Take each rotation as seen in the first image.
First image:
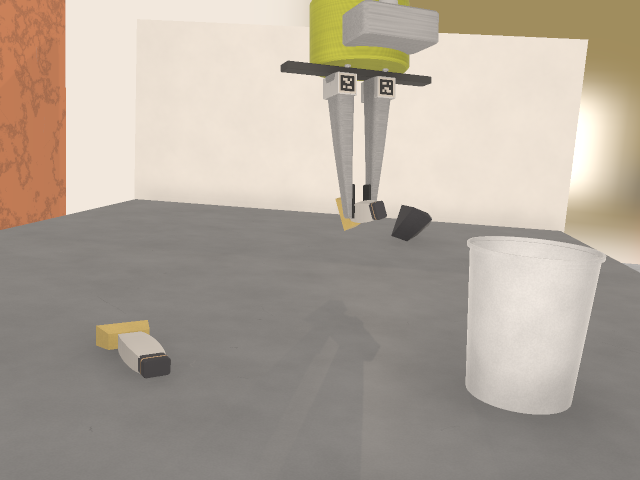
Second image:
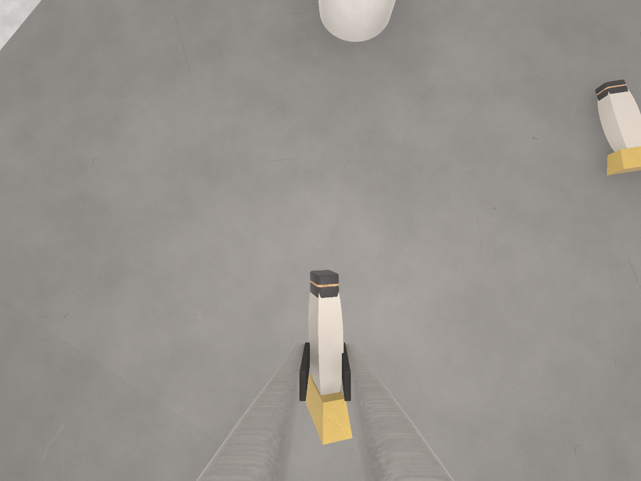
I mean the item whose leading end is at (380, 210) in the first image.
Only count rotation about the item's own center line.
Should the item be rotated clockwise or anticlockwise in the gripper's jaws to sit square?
clockwise
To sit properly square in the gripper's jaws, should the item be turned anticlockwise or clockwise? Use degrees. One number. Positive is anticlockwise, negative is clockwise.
-17
